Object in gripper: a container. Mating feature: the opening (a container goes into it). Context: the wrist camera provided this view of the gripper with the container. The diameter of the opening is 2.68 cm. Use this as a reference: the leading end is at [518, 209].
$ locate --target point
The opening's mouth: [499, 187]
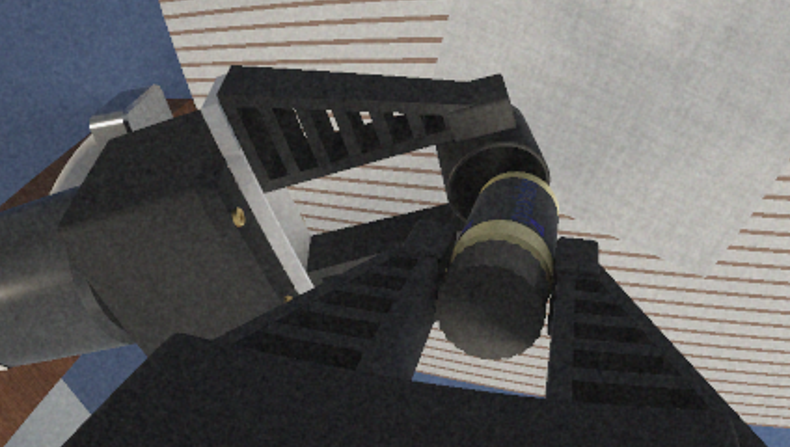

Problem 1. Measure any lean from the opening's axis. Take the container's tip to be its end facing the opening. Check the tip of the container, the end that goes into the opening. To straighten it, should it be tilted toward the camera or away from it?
Toward the camera
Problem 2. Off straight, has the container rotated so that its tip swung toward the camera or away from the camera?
Away from the camera
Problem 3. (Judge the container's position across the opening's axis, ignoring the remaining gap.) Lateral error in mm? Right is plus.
3 mm
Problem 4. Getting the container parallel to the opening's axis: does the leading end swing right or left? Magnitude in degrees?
13° left
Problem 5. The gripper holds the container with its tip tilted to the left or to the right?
The tip is tilted to the right.
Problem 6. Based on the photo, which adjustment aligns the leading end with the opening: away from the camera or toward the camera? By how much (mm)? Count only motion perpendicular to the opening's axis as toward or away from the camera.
6 mm toward
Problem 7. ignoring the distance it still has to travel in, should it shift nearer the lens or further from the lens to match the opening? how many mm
nearer the lens, 6 mm
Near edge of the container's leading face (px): [509, 177]
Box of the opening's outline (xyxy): [451, 146, 546, 226]
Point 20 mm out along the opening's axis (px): [515, 232]
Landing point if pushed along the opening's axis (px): [514, 200]
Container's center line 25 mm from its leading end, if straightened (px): [540, 268]
